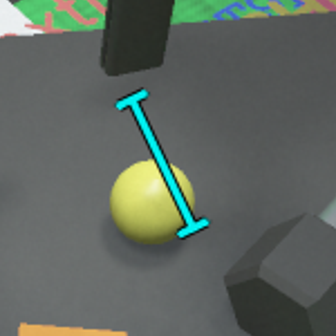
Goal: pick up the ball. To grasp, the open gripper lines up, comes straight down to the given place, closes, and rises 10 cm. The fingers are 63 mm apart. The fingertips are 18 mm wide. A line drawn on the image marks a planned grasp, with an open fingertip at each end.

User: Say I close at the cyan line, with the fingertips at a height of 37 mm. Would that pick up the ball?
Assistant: No
